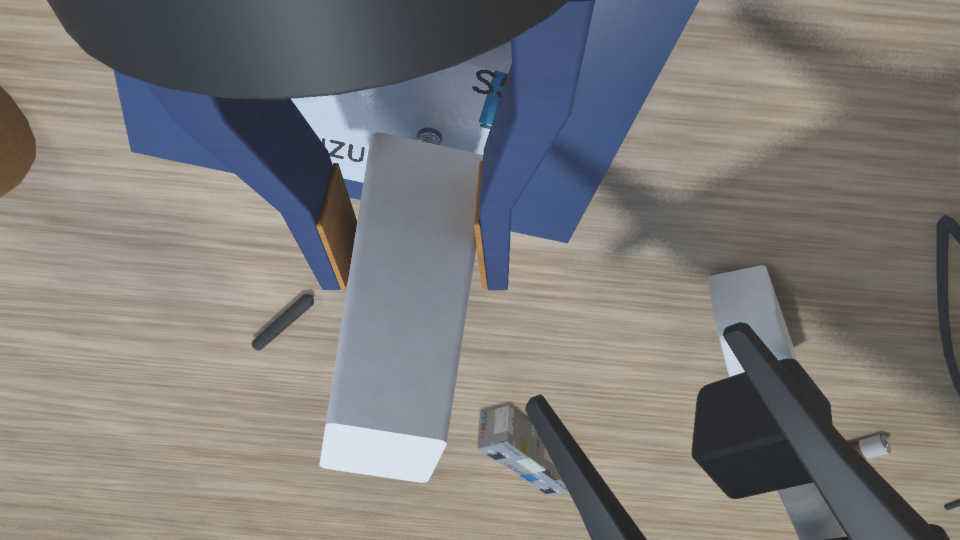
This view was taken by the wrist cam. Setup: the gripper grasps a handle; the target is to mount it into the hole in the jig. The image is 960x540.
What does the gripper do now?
It's lined up and straight, so slide it straight in.
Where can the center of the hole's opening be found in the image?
(429, 137)
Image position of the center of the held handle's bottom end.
(429, 140)
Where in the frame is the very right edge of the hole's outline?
(442, 139)
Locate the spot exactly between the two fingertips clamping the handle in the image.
(418, 258)
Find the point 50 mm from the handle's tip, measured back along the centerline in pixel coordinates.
(405, 291)
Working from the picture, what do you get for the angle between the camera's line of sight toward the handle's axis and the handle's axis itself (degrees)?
42°
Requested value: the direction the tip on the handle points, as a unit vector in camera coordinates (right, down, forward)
[0.06, -0.79, 0.61]
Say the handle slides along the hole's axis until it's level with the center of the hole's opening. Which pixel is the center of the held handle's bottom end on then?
(429, 137)
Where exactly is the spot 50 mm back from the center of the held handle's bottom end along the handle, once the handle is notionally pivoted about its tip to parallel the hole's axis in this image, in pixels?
(404, 291)
